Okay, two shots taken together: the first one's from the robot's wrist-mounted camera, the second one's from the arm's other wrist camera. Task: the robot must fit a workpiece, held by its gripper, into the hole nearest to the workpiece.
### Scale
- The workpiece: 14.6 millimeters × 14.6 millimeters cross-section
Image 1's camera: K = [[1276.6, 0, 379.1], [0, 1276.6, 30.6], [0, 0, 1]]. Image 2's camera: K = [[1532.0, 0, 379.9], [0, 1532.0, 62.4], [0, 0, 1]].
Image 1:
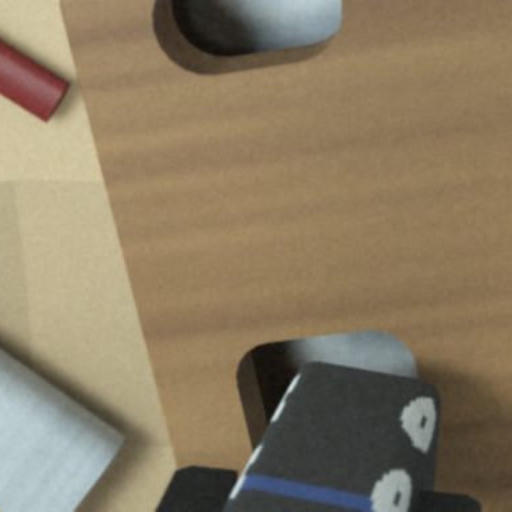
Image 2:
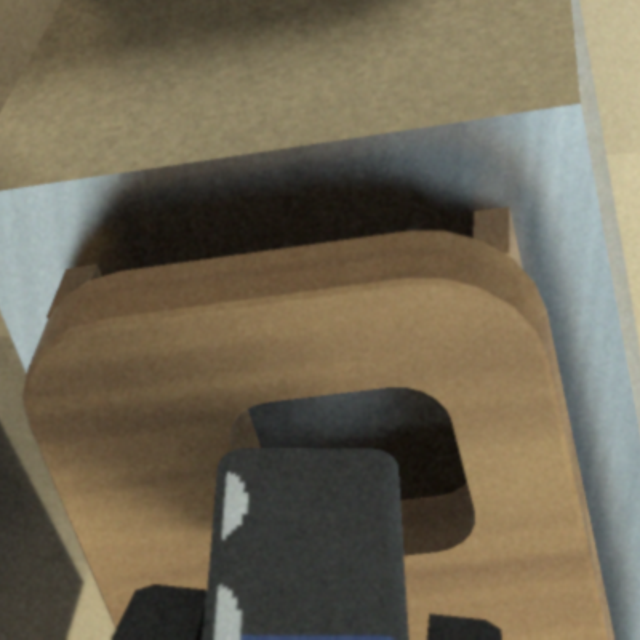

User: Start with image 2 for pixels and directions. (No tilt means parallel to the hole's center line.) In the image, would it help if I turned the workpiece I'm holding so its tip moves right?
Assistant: Yes

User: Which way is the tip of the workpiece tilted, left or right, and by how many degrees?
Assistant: Left, 6 degrees

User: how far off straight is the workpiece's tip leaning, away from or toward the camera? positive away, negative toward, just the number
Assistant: +2°

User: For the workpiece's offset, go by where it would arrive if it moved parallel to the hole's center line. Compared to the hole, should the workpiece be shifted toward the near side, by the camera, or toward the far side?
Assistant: Toward the near side, 1.2 mm.

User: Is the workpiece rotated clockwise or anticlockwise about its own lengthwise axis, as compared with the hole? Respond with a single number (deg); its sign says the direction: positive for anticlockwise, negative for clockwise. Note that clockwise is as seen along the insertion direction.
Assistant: -15

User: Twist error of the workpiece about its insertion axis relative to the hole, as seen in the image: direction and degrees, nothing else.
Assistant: clockwise 15°

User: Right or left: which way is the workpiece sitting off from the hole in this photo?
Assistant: left

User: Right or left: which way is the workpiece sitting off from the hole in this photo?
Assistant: left
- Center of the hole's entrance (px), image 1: (335, 419)
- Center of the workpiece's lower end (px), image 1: (365, 434)
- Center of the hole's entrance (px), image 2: (353, 479)
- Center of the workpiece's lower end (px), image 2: (306, 516)
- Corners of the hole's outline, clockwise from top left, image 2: (217, 408), (441, 380), (484, 547), (273, 569)
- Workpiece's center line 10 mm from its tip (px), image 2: (305, 611)
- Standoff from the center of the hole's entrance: 3.6 mm
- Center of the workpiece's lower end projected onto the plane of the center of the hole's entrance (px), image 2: (311, 484)
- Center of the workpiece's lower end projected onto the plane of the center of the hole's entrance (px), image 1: (369, 415)

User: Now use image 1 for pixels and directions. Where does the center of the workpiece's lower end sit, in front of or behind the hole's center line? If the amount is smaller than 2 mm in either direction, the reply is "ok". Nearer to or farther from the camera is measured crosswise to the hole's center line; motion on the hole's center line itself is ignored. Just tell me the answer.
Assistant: ok
